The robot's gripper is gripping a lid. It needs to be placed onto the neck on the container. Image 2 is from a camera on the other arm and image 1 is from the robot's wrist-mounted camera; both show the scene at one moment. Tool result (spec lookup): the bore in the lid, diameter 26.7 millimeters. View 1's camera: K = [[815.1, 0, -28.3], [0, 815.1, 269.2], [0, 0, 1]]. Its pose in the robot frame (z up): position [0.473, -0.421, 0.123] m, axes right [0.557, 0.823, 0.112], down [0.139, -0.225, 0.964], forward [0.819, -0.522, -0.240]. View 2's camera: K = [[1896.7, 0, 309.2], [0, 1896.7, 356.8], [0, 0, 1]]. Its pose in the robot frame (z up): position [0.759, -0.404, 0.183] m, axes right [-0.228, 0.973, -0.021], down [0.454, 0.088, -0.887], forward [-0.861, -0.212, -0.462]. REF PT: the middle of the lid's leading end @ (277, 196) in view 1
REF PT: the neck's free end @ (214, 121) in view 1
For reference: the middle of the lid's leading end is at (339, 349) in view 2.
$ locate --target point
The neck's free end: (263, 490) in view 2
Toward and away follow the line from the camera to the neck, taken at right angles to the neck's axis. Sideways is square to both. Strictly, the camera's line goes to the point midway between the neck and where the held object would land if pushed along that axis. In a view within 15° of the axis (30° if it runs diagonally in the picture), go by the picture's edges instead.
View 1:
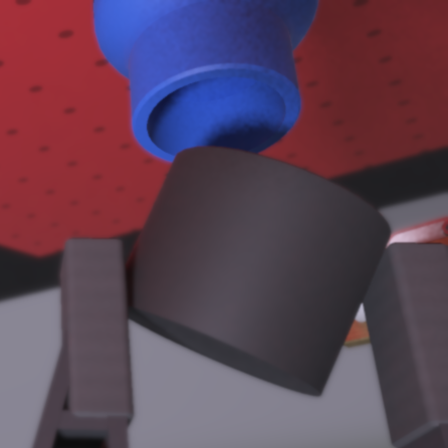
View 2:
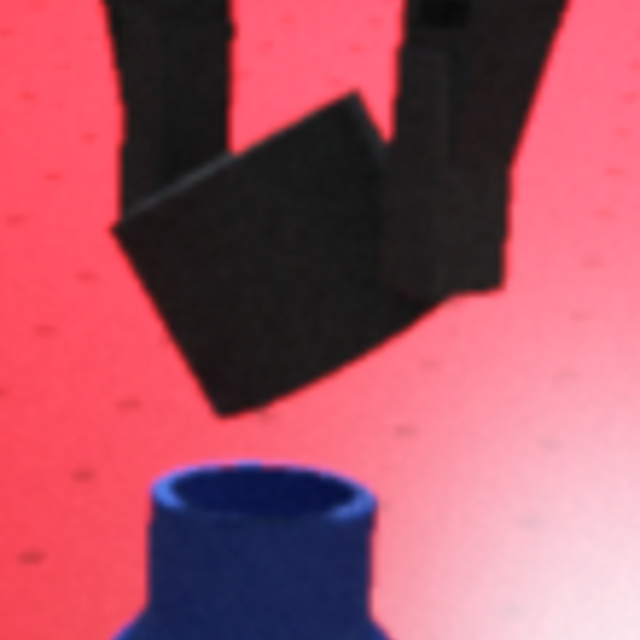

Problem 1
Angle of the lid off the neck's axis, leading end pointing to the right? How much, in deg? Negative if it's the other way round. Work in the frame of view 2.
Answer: 32
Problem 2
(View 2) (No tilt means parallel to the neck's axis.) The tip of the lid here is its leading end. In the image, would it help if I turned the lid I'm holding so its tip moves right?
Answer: No
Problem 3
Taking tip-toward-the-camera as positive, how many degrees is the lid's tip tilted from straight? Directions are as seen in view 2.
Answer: 3 degrees
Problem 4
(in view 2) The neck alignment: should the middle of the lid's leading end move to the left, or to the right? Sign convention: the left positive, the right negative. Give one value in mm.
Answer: 7
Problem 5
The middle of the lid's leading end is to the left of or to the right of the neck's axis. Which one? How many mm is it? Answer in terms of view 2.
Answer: Right, 7 mm
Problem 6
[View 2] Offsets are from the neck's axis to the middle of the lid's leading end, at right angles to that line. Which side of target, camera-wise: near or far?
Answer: Near.
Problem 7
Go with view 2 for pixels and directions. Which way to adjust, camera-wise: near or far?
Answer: Far.
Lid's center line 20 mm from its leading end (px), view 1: (219, 328)
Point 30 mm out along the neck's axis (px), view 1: (234, 300)
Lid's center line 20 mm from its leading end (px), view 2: (246, 182)
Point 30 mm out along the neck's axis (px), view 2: (274, 212)
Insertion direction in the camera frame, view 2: [-0.04, 0.98, 0.21]
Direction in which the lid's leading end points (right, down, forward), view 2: [0.49, 0.86, 0.14]
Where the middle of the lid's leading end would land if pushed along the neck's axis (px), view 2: (332, 496)
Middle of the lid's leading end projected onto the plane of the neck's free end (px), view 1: (264, 103)
